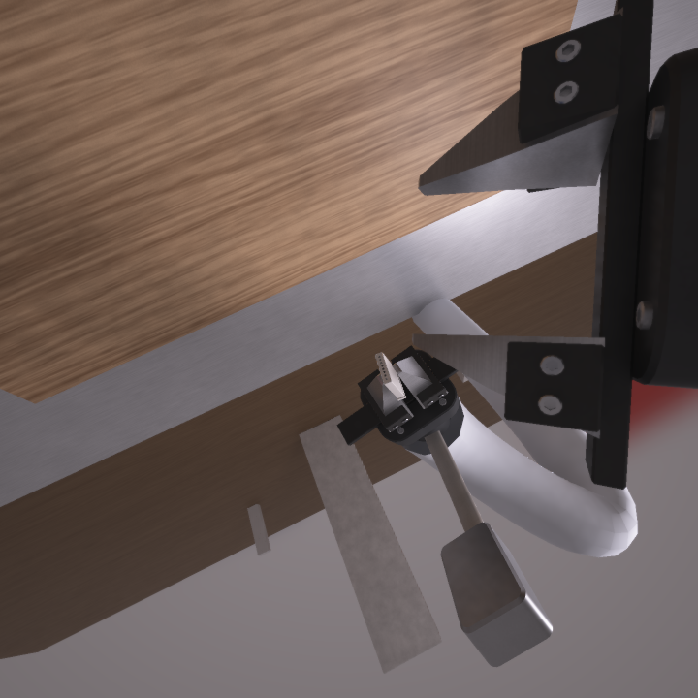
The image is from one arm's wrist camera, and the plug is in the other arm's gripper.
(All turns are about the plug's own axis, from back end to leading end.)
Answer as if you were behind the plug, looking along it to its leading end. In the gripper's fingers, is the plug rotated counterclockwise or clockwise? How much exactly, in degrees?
counterclockwise, 15°
